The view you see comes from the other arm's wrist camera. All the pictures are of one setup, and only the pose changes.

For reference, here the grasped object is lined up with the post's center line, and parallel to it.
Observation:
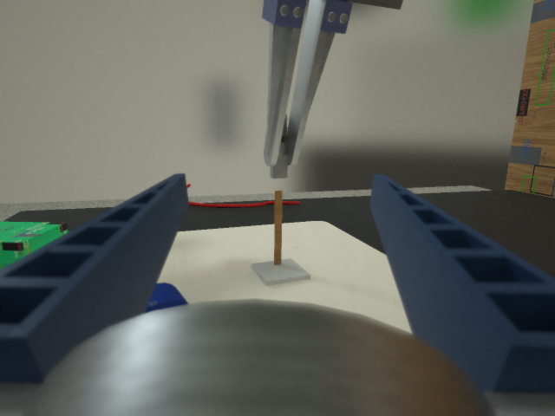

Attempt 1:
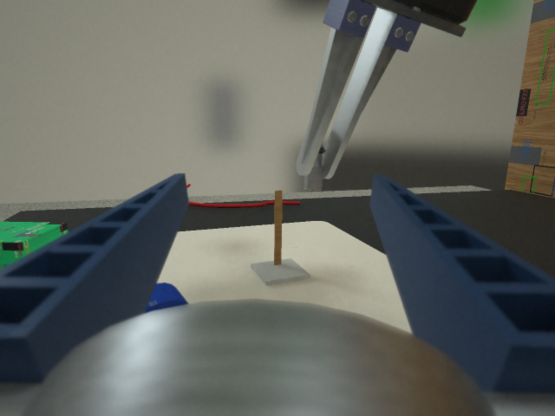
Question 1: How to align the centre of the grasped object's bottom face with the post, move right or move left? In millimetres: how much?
left, 26 mm
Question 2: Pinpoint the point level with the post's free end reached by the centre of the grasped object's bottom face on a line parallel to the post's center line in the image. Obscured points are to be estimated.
(312, 193)
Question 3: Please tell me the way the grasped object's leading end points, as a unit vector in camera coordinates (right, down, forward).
[-0.03, 0.98, 0.22]

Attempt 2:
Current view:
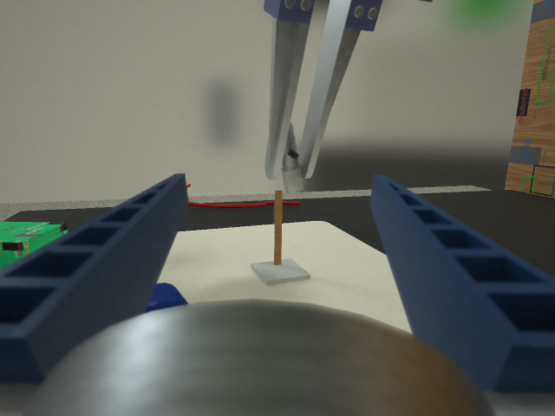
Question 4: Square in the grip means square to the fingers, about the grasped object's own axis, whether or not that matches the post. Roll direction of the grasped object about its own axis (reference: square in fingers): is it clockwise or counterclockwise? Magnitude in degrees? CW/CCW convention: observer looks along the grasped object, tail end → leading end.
counterclockwise, 2 degrees
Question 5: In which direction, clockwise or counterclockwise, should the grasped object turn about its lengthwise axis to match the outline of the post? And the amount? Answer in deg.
counterclockwise, 1 degree
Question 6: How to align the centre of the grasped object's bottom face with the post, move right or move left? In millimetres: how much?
left, 12 mm
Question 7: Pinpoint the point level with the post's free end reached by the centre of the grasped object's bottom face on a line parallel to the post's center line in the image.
(294, 197)
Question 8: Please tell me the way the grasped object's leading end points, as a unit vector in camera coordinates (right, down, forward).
[0.18, 0.85, 0.49]
